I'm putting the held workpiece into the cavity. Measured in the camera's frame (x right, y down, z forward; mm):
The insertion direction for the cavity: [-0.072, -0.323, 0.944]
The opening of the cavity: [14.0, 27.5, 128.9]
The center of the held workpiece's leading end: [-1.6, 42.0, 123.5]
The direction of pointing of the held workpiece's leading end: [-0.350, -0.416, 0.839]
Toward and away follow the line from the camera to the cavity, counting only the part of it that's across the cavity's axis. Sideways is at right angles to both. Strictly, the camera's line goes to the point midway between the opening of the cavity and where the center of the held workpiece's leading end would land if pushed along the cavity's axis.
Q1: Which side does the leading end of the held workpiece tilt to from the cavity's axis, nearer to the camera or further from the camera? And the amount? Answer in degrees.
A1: Nearer, 10 degrees
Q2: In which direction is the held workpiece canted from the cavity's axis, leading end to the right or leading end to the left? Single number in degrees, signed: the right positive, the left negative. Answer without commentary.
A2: -15
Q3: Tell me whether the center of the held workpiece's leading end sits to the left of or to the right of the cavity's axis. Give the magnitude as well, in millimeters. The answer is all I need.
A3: Left, 18.2 mm
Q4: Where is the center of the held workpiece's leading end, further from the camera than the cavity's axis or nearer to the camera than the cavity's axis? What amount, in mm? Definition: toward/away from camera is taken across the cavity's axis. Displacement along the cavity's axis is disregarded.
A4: Further, 8.8 mm
